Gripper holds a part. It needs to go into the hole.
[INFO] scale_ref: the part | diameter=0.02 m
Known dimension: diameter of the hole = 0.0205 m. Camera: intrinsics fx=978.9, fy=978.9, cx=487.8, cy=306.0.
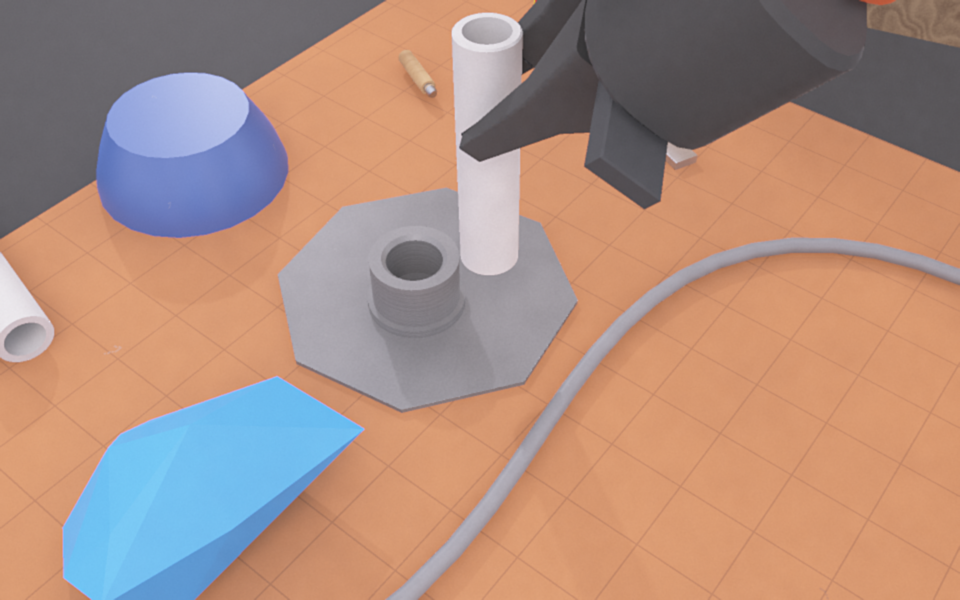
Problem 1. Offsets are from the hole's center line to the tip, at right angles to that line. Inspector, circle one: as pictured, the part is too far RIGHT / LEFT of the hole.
Right
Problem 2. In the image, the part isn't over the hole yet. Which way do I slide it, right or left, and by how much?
Left, 26 mm
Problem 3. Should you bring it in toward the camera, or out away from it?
Out away from it
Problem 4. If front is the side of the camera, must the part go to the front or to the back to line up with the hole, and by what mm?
To the back, 8 mm.
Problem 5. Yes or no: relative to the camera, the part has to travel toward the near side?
No
